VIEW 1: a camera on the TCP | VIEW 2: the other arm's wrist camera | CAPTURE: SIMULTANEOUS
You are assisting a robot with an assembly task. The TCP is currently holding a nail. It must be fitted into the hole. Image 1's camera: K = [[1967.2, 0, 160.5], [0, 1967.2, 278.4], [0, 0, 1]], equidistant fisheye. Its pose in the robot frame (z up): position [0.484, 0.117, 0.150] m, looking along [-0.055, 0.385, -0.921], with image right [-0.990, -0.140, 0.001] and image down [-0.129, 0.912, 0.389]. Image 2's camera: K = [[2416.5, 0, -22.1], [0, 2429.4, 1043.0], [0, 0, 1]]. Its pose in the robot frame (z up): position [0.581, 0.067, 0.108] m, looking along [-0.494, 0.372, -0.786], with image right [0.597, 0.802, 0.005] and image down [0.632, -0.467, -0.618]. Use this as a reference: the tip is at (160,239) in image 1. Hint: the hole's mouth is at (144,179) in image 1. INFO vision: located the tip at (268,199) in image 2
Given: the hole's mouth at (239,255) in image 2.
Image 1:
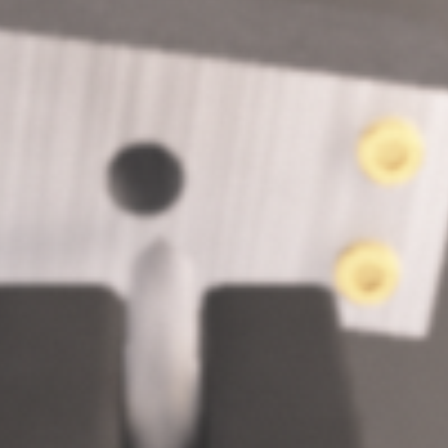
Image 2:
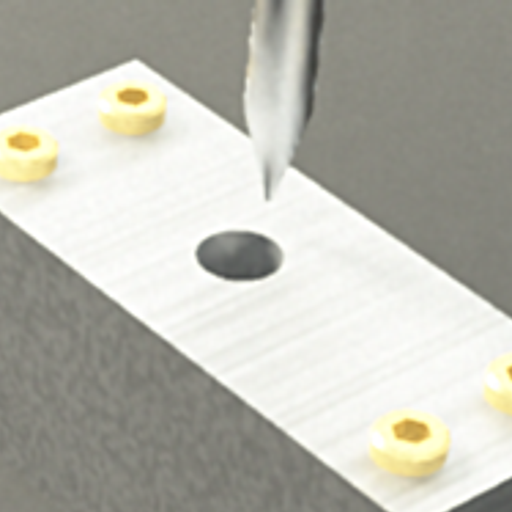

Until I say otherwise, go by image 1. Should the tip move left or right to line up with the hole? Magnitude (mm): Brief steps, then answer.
Tip at (160,239), hole at (144,179)
Gap along the axis ≈ 1.8 mm
Pushed straight in, it lands at (160,229)
Its miss has a component of 16.4 px right
Scale that way ≈ 13.5 px/mm
Offset = 16.4 / 13.5 = 1.2 mm
So: 1.2 mm left

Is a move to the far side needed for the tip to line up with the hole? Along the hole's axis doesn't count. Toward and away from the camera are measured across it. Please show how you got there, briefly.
Image 1: tip at (160,239), hole at (144,179)
Image 2: tip at (268,199), hole at (239,255)
Let g be the gap along the axis, d the offset away from image 1's camera, and s the offset to the right in image 1
s ≈ 1.2 mm
In image 1 it looks 4.4 mm out along the axis: 0.34 g + 0.94 d - 0.01 s = 4.4
In image 2 it looks 3.7 mm out along the axis: 0.83 g + 0.43 d + 0.35 s = 3.7
Solving: g = 1.9 mm, d = 4.0 mm
So: No

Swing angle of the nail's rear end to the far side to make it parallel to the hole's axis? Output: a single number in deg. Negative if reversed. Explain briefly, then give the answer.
If it were straight, the nail would be seen about 22° from end-on
It's seen about 22° from end-on
Its rear end leans 22 - 22 = 0°
So: 0
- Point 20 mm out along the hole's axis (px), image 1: (142,285)
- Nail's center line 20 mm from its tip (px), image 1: (160,353)
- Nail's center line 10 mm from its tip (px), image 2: (283,60)
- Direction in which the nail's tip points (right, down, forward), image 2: [0.00, 0.62, 0.79]
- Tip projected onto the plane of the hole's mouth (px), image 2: (265,223)
